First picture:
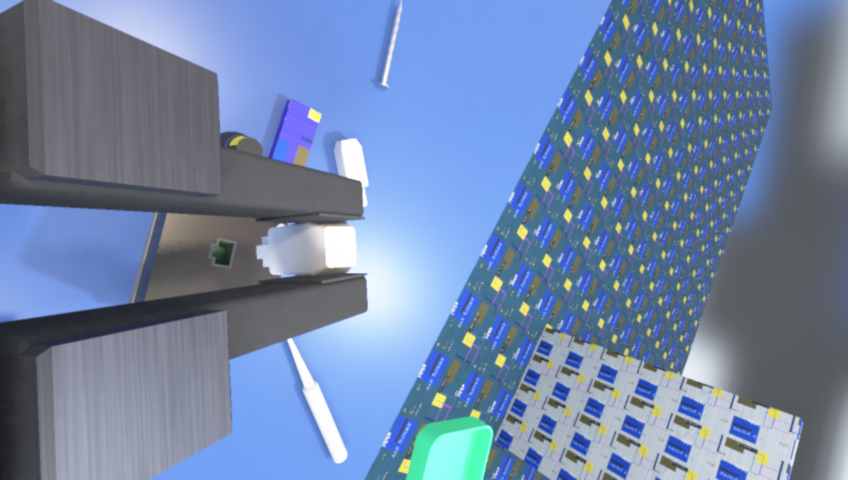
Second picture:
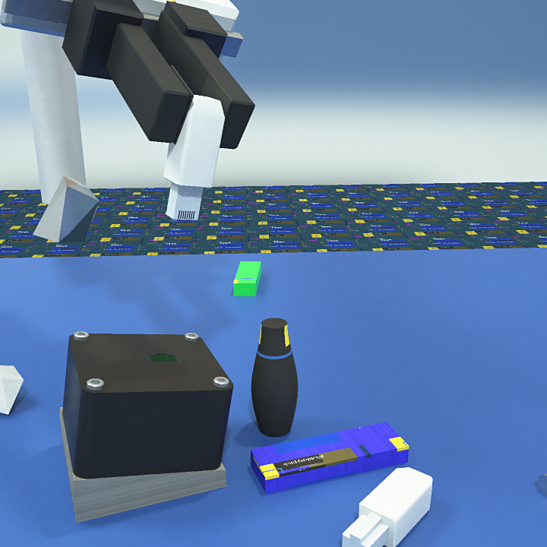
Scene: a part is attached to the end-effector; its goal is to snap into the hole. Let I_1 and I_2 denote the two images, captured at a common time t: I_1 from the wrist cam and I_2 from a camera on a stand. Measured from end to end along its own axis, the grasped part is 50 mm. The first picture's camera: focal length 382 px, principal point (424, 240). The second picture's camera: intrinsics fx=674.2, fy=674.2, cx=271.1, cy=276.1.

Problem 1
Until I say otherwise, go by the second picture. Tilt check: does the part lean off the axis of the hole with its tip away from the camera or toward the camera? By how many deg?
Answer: Away, 2°
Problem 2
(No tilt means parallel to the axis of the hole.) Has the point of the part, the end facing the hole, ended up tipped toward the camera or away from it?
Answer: Away from it
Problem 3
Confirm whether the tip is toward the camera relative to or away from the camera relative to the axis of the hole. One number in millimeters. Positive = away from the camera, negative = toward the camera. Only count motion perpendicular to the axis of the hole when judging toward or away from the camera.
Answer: -0.1
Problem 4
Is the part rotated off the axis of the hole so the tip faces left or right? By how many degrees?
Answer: Left, 2°
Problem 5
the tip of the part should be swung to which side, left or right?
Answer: right
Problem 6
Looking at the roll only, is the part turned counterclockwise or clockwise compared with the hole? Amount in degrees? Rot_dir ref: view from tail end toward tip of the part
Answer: Counterclockwise, 14°
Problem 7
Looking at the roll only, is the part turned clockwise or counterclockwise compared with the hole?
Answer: Counterclockwise
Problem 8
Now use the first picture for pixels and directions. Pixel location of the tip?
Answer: (270, 251)
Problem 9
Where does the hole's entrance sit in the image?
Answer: (224, 253)
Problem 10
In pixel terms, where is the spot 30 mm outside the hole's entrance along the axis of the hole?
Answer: (242, 252)
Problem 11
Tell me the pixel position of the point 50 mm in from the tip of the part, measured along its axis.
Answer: (340, 246)
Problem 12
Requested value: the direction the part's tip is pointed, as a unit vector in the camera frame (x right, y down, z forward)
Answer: [-0.71, 0.05, 0.71]
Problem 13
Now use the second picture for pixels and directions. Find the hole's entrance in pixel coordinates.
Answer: (163, 358)
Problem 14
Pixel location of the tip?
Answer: (181, 217)
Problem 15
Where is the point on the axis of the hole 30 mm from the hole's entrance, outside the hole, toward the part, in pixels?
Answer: (171, 295)
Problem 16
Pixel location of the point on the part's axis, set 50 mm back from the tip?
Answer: (202, 97)
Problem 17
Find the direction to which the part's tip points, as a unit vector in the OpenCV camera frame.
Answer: [-0.20, 0.93, 0.30]
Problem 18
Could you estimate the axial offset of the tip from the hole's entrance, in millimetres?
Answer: 64.9 mm
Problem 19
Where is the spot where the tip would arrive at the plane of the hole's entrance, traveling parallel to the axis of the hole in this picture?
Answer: (163, 358)
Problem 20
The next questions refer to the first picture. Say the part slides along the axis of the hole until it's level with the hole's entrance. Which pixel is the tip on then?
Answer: (224, 253)
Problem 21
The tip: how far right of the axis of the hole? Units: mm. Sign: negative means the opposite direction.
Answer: 0.1
